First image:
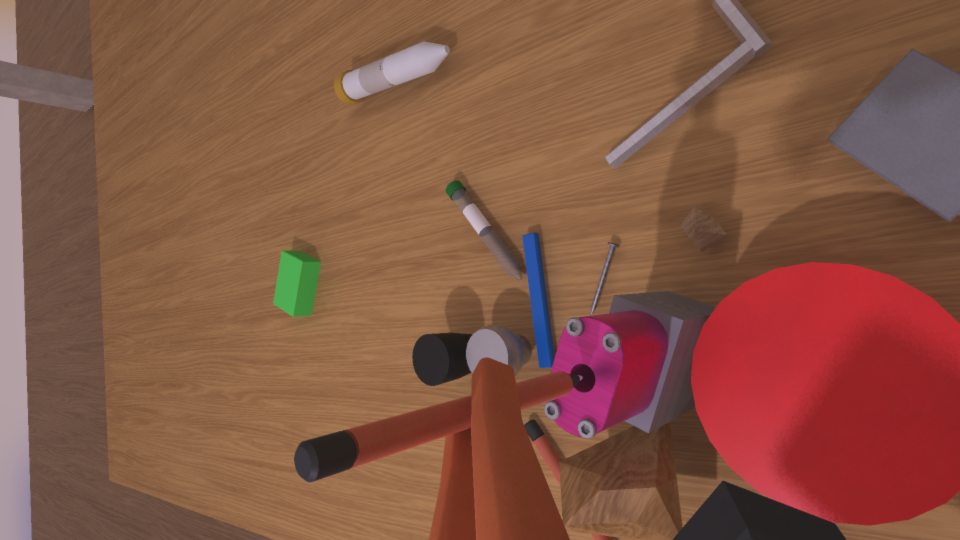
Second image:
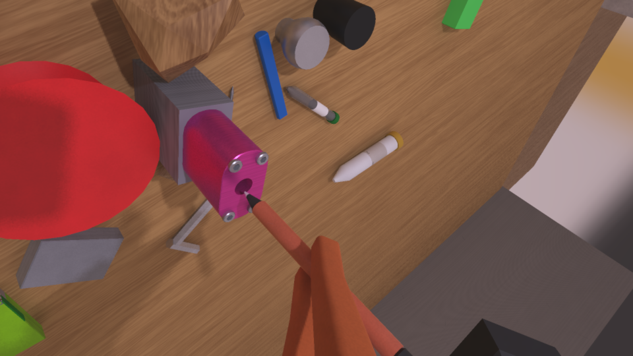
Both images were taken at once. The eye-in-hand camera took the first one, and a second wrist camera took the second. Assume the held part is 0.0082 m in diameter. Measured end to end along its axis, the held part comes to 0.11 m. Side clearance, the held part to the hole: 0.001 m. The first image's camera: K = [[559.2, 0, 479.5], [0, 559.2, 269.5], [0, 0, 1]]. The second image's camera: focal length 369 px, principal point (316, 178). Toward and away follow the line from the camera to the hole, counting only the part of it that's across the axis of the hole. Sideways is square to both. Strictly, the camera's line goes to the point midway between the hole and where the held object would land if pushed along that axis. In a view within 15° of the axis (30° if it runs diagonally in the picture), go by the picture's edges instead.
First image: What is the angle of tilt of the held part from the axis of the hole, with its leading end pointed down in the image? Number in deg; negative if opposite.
0
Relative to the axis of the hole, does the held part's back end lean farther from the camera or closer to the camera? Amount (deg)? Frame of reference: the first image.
farther, 1°
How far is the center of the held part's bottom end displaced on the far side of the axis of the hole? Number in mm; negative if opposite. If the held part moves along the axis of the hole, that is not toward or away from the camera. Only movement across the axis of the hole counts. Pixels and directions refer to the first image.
-1.4
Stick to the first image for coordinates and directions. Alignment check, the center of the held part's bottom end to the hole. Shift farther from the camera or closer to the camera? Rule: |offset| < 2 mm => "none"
none
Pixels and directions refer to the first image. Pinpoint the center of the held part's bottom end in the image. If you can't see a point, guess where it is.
(581, 377)
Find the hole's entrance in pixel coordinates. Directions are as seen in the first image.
(582, 378)
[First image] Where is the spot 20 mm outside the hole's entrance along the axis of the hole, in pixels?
(551, 387)
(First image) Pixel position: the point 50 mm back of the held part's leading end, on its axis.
(490, 405)
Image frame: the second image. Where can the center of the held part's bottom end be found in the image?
(244, 192)
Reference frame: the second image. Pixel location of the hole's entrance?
(243, 186)
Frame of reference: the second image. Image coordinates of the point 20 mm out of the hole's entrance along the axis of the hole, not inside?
(266, 212)
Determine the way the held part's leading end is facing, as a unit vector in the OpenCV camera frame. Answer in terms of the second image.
[-0.65, -0.57, 0.51]
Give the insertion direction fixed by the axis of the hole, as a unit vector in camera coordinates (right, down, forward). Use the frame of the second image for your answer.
[-0.64, -0.58, 0.50]
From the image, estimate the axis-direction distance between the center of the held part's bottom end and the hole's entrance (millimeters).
2.6 mm
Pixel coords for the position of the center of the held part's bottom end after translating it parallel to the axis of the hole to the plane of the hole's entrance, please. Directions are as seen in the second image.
(241, 188)
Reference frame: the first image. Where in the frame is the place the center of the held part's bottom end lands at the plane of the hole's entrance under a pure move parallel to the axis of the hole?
(585, 376)
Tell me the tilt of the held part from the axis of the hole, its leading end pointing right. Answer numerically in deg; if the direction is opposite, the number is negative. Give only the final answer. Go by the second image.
-1
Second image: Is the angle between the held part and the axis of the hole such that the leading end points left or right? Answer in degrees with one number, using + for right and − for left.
-1
